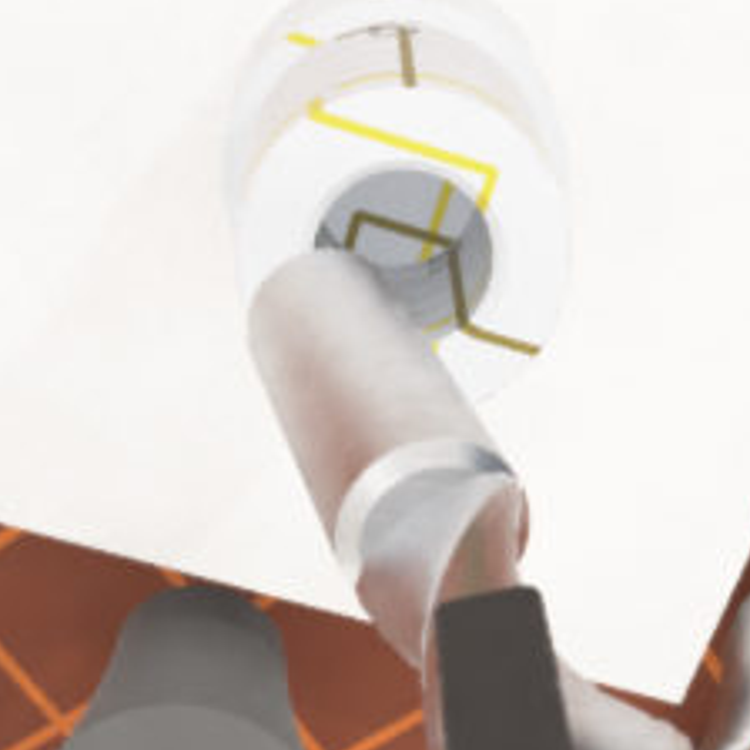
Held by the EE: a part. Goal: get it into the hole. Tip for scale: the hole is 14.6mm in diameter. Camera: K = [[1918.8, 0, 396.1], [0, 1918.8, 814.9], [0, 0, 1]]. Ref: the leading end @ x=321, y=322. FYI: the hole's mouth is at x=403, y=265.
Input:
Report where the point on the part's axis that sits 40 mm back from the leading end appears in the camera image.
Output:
x=441, y=549
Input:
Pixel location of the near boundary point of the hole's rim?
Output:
x=401, y=172
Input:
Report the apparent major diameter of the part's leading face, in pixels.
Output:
127 px
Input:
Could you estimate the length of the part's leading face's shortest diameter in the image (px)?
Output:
120 px
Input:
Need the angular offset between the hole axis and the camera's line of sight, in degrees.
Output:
18.6°
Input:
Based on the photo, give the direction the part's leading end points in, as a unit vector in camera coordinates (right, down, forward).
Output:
[-0.21, -0.54, 0.81]
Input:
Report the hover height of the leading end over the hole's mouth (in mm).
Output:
9.1 mm
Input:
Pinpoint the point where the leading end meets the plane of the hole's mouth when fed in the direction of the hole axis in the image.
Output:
x=322, y=282
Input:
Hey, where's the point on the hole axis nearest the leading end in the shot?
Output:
x=407, y=305
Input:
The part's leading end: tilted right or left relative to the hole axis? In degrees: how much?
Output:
Left, 10.5°
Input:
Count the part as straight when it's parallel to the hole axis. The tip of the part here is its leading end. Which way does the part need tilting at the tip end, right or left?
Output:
Right
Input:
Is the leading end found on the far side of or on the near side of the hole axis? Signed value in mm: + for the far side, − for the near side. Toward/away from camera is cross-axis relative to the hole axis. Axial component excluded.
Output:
1.1
